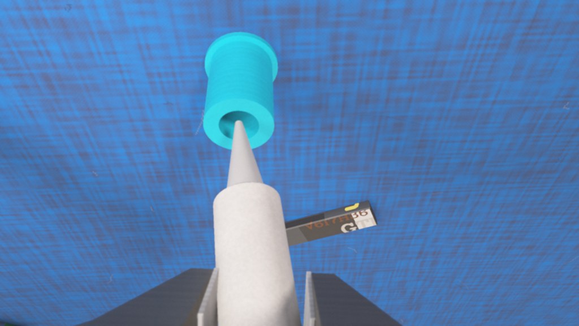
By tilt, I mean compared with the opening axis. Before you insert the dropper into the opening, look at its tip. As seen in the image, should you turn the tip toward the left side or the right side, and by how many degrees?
The right side, 5.8 degrees
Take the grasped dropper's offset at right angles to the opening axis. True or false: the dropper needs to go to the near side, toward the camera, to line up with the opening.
False
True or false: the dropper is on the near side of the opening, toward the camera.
True
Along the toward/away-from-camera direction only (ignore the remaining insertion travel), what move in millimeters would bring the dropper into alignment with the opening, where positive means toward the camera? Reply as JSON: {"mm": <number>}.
{"mm": -3.7}
